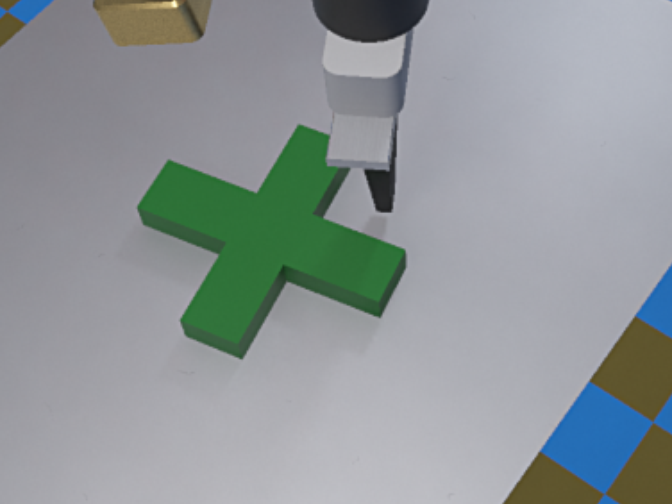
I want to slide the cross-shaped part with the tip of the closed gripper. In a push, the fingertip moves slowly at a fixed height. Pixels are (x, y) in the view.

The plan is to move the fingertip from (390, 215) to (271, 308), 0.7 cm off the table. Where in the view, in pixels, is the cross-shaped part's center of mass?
(271, 236)

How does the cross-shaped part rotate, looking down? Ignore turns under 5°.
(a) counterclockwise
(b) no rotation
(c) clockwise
c
